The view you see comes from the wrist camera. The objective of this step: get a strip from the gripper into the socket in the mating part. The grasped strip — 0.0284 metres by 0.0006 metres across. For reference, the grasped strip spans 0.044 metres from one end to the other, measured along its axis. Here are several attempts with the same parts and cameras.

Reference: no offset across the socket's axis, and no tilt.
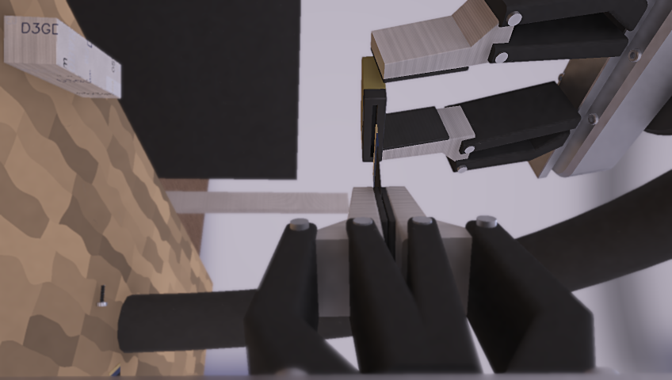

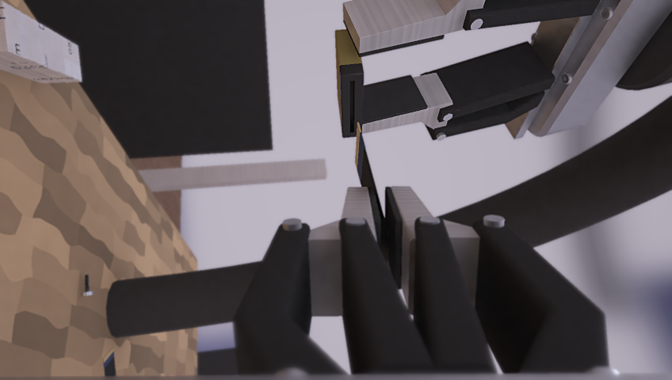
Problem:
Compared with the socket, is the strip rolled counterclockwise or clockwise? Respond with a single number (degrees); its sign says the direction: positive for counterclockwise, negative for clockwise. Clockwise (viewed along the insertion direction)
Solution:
0
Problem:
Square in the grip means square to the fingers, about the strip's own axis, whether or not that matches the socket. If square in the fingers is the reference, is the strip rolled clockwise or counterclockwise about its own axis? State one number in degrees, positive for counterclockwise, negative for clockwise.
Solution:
-1
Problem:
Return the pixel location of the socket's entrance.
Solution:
(352,109)

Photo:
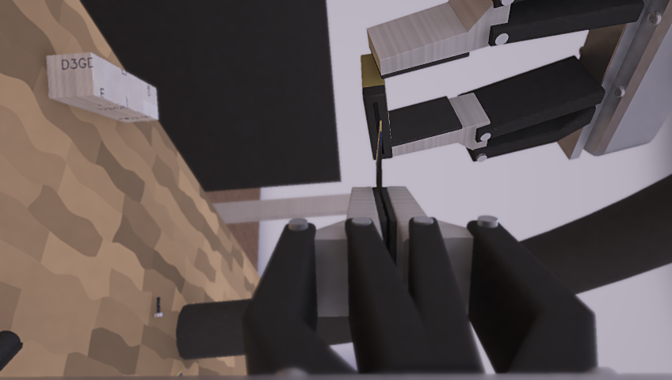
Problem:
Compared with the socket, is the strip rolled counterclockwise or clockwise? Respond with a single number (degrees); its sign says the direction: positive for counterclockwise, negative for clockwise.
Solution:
-8
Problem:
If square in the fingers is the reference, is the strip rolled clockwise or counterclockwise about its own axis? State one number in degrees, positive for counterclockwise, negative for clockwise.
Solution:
0
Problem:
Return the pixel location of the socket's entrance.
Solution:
(378,130)

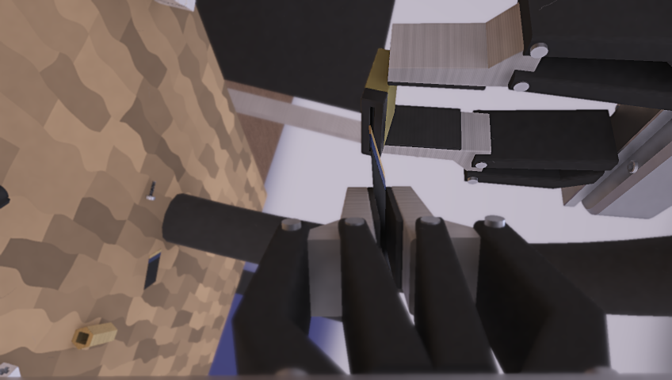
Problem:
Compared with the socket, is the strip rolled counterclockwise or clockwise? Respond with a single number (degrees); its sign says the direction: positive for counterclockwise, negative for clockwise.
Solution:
14
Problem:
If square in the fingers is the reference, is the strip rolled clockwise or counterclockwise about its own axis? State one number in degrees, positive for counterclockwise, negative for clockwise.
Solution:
14
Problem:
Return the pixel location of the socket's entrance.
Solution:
(371,131)

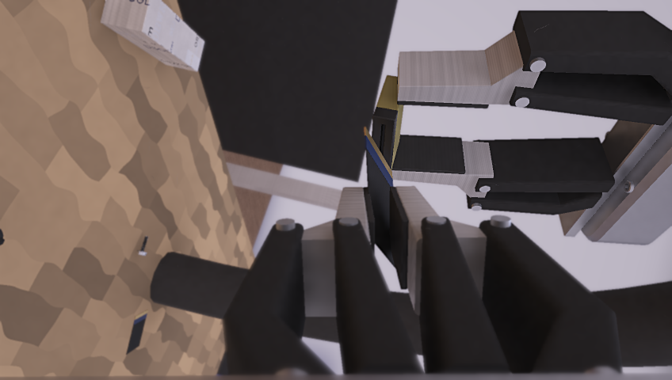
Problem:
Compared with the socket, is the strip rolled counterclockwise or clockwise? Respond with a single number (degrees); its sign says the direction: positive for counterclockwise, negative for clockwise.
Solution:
23
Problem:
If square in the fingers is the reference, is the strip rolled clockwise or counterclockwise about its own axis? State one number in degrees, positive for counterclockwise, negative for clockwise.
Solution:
23
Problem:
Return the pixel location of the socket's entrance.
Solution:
(381,151)

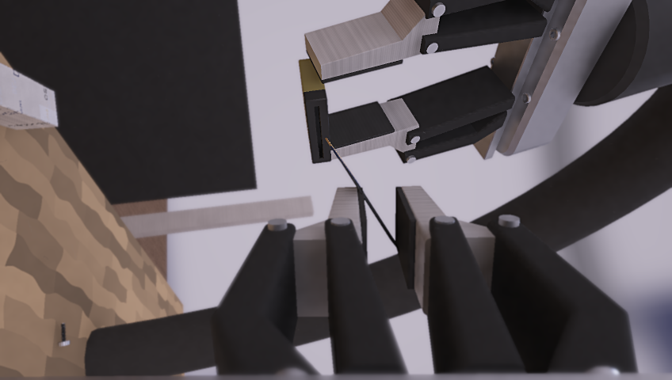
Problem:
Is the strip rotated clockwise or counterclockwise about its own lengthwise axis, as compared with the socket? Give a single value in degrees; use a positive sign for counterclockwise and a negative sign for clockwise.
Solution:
21
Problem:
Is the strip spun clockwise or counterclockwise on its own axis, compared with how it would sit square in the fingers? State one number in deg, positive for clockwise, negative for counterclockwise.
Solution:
-21
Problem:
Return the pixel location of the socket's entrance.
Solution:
(319,134)

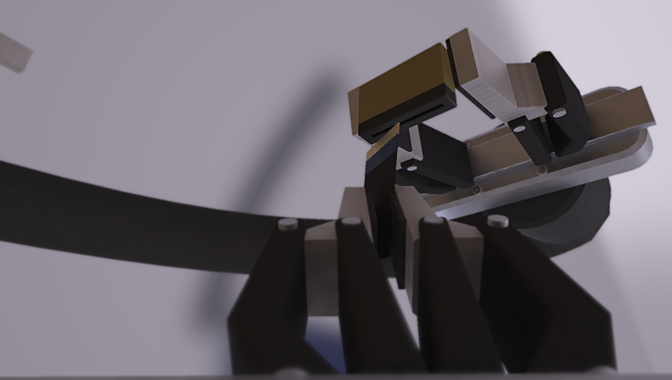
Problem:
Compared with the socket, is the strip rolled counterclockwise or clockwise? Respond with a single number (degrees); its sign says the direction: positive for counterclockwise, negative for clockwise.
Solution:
30
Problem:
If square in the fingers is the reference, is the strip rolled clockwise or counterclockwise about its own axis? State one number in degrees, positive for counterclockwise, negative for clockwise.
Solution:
-19
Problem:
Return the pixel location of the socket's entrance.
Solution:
(405,122)

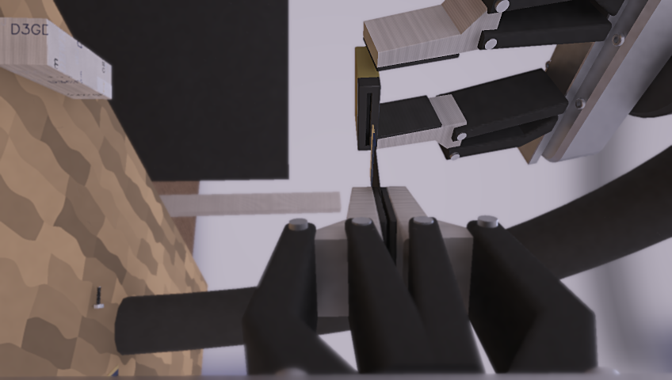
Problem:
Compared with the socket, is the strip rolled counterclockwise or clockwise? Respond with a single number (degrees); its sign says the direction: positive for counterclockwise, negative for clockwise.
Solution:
0
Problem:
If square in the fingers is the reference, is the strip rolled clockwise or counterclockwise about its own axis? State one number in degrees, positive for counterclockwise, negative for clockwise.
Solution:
0
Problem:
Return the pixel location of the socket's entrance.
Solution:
(368,121)
